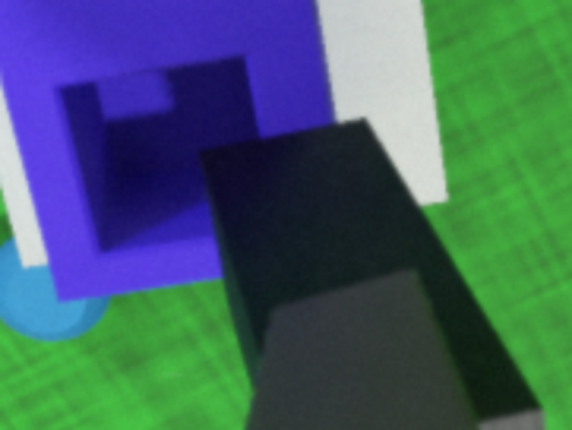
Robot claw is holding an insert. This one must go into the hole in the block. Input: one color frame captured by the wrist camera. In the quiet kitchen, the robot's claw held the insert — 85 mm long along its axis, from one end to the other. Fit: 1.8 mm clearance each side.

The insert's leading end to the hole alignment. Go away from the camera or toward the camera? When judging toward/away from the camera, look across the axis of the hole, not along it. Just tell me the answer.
Toward
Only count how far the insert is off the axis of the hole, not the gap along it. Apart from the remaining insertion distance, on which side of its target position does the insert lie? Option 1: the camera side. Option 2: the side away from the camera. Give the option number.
2
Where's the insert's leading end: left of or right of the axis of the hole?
Right
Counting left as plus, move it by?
19.8 mm
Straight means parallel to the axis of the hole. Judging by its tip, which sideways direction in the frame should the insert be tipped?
Right
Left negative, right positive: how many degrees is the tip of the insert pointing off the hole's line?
-9°
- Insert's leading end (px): (295, 210)
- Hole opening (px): (170, 160)
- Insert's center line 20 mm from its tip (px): (318, 266)
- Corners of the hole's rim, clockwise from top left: (58, 89), (245, 58), (277, 228), (100, 256)
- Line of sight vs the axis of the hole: 23°
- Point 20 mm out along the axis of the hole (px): (162, 214)
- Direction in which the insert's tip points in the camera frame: [-0.16, -0.41, 0.90]
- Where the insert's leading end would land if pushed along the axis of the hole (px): (294, 182)
